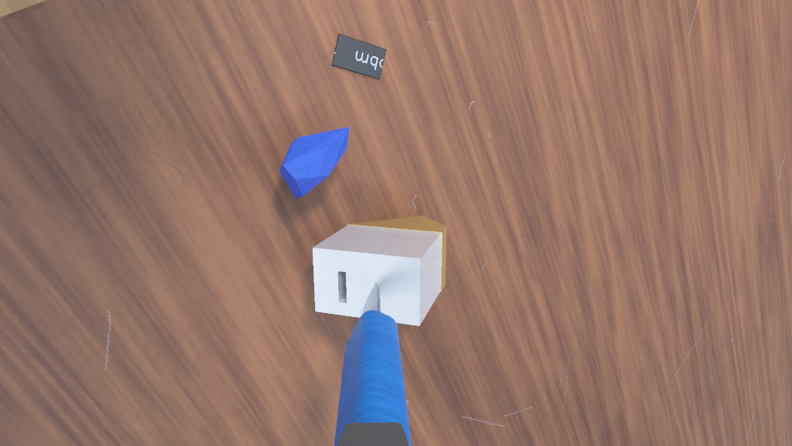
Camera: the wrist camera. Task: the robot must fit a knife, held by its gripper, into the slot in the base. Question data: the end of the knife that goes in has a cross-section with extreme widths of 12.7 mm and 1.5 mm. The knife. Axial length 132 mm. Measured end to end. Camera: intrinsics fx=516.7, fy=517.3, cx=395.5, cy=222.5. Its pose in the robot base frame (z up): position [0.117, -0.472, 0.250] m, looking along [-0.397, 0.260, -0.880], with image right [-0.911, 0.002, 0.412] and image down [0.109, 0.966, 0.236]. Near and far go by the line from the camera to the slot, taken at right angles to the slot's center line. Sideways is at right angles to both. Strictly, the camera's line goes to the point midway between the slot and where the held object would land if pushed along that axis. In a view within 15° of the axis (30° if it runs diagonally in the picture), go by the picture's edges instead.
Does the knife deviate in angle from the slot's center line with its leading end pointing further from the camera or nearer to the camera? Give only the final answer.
further
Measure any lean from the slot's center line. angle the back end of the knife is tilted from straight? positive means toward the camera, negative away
+16°
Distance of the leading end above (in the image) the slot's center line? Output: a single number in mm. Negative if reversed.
-10.5
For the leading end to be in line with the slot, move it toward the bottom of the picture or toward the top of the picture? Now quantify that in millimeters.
up, 10.5 mm
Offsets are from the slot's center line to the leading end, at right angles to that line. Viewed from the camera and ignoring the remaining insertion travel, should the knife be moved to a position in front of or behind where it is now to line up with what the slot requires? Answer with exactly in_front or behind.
behind
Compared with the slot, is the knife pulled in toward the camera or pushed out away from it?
Pulled in
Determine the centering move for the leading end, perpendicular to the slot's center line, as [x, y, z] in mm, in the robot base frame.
[11.3, 0.8, -10.1]
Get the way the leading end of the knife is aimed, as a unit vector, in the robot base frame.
[-0.37, 0.05, -0.93]
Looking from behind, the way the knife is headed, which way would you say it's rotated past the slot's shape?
Clockwise.
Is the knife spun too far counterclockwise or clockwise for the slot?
Clockwise
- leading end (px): [371, 292]
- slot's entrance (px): [342, 287]
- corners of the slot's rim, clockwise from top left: [337, 271], [345, 272], [346, 303], [338, 302]
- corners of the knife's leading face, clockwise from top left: [375, 282], [377, 282], [367, 301], [365, 301]
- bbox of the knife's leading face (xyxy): [365, 282, 377, 301]
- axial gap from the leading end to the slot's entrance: 3.1 mm
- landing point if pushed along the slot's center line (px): [373, 289]
